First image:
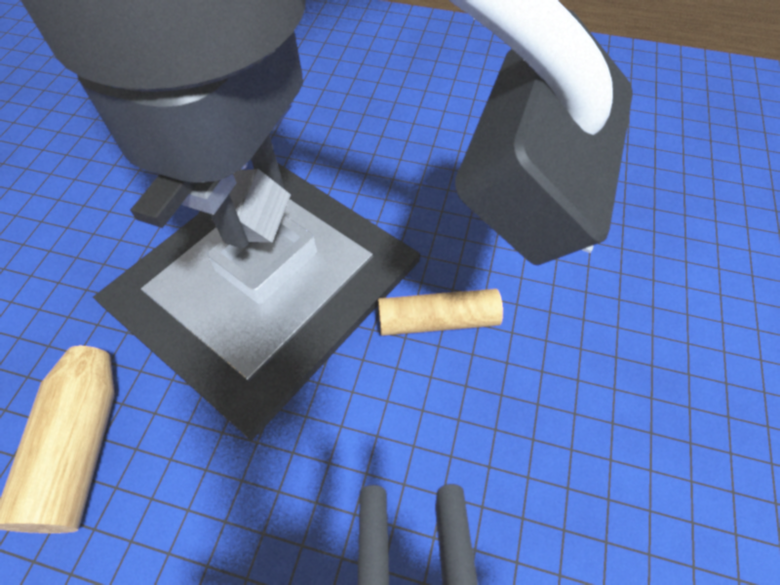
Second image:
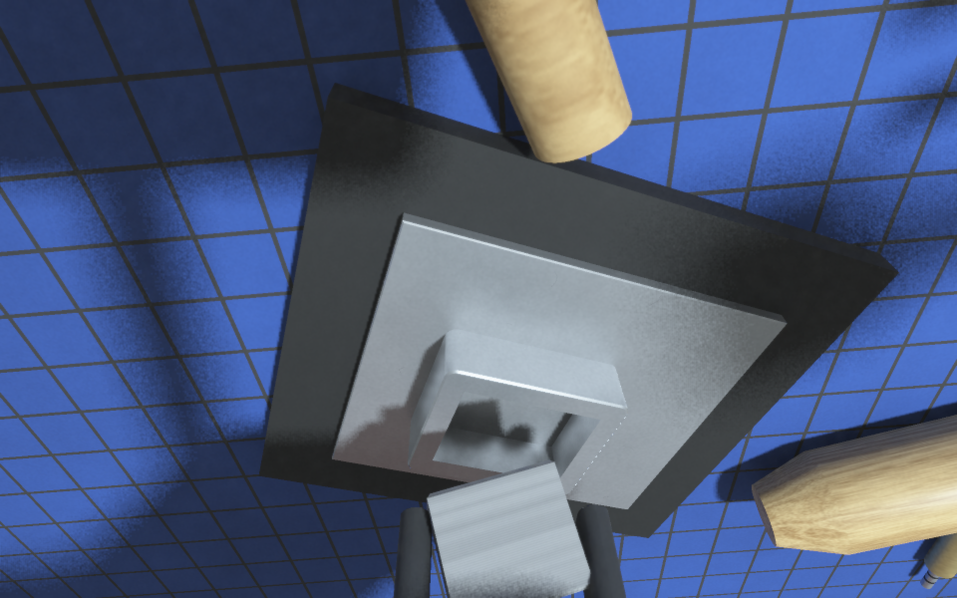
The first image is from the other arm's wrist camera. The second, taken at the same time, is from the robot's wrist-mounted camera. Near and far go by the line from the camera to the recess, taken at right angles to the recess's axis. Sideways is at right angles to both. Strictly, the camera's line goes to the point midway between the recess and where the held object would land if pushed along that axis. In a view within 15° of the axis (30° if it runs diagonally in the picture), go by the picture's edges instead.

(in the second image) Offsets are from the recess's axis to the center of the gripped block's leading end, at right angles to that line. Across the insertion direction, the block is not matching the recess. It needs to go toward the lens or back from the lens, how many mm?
Back from the lens, 4 mm.

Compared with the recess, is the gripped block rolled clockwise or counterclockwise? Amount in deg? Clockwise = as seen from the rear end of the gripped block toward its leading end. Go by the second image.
counterclockwise, 17.8°

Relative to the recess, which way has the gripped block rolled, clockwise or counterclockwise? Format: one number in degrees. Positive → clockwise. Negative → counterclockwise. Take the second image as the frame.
-17.8

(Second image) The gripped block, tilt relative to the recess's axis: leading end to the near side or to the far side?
near side

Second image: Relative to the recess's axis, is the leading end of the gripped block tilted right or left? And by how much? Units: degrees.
left, 12.3°

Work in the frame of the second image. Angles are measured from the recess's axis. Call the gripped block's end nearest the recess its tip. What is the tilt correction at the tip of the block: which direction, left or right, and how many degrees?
Right, 12.3°
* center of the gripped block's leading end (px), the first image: (269, 219)
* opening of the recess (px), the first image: (260, 244)
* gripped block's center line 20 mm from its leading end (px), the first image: (236, 195)
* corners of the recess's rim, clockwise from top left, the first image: (220, 252), (266, 213), (300, 236), (254, 278)
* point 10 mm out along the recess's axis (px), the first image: (256, 231)
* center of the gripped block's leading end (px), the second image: (486, 482)
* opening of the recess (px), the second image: (514, 440)
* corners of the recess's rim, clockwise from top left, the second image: (464, 391), (600, 419), (557, 482), (432, 460)
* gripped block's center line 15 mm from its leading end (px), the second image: (509, 566)
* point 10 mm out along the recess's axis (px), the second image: (518, 481)
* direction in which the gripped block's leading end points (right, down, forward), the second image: [-0.27, -0.88, 0.39]
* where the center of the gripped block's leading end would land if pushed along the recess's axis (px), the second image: (483, 429)
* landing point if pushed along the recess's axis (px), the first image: (275, 236)

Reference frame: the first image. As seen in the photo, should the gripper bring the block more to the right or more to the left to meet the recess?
It should bring it more to the left.

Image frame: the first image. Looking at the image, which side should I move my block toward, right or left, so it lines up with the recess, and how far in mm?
Left, 7 mm

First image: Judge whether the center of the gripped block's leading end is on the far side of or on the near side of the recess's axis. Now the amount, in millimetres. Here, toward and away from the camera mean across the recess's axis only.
far side, 2 mm

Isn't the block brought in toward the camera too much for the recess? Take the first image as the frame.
No
